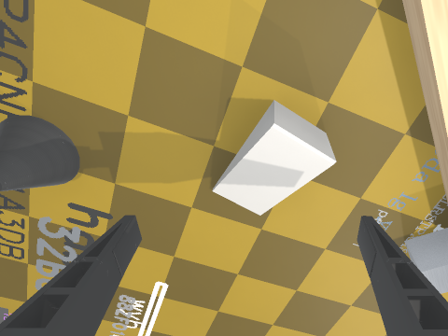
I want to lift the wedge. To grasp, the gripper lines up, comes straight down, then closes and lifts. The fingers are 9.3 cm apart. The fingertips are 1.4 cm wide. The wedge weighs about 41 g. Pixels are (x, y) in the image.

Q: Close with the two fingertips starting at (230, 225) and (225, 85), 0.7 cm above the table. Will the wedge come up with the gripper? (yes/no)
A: no
